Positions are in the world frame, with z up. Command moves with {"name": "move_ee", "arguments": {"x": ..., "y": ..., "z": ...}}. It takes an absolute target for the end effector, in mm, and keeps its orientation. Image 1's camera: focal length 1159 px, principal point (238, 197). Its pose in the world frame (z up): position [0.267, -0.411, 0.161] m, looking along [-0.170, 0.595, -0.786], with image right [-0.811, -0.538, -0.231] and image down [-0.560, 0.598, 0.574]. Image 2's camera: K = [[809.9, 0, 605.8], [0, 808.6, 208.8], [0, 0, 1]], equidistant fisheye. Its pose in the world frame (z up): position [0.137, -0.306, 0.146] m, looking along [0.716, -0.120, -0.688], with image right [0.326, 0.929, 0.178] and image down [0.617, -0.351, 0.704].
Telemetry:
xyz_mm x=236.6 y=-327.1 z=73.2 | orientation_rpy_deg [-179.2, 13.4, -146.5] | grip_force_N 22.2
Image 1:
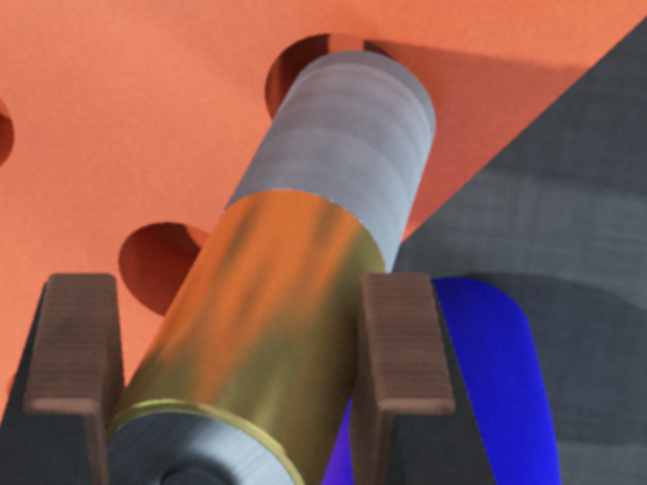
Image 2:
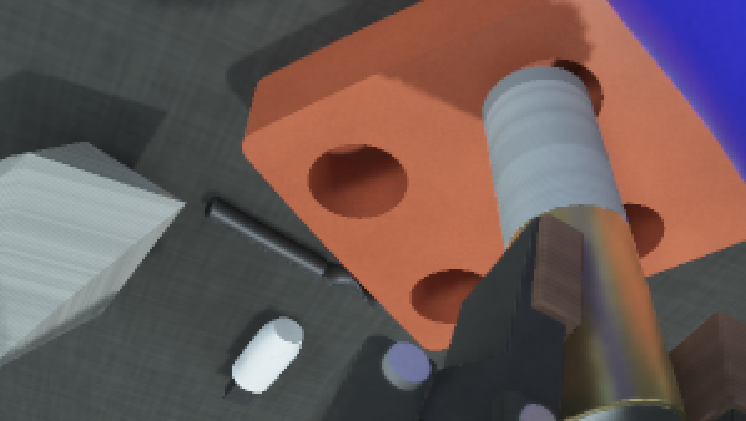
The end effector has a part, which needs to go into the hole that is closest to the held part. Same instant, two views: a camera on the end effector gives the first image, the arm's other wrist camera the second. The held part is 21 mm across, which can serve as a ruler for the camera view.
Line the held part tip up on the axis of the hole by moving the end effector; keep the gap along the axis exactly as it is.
{"name": "move_ee", "arguments": {"x": 239.8, "y": -324.9, "z": 73.2}}
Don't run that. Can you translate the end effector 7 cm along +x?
{"name": "move_ee", "arguments": {"x": 306.6, "y": -327.1, "z": 73.2}}
